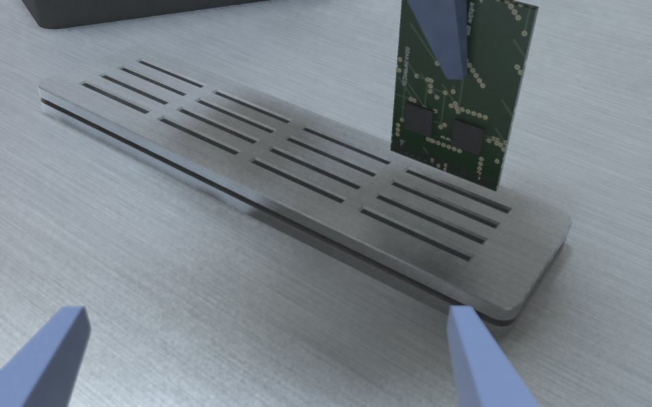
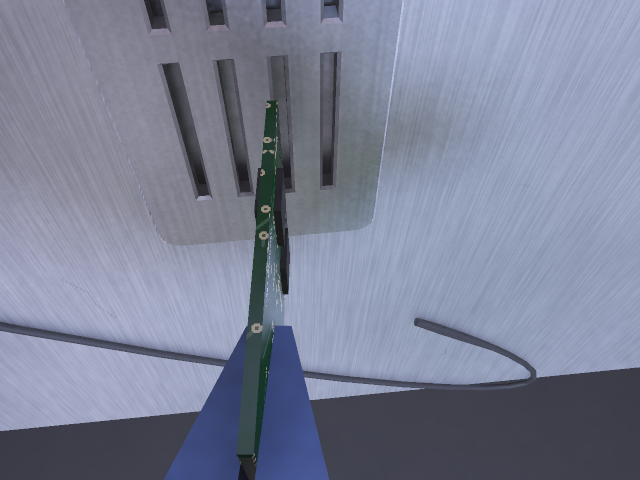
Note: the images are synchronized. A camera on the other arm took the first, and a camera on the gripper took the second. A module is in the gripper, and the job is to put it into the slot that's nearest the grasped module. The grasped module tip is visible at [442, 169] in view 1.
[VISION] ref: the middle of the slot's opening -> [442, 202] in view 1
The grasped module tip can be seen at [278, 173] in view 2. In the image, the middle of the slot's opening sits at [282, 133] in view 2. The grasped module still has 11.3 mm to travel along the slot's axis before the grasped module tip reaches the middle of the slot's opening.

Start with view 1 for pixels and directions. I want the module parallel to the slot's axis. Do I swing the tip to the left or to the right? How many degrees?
Left, 2.7°
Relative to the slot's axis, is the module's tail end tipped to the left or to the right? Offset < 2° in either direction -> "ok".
Left
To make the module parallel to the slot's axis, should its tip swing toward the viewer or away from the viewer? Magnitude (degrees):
Toward, 5.8°
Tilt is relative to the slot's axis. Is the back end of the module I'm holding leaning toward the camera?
Yes.
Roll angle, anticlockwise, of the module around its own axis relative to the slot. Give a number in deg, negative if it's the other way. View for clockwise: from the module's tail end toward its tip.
0.0
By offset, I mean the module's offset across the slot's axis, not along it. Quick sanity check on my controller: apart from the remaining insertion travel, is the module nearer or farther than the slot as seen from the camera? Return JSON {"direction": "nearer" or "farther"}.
{"direction": "nearer"}
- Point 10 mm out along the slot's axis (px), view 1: [448, 173]
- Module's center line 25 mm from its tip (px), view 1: [453, 89]
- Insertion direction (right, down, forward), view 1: [-0.07, 0.80, 0.59]
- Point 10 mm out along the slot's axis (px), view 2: [287, 173]
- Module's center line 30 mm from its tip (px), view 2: [269, 334]
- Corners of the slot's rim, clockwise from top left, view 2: [270, 59], [284, 58], [292, 190], [281, 191]
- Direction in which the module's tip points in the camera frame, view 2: [0.00, -0.81, 0.59]
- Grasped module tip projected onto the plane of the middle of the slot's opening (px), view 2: [274, 128]
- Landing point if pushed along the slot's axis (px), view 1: [435, 202]
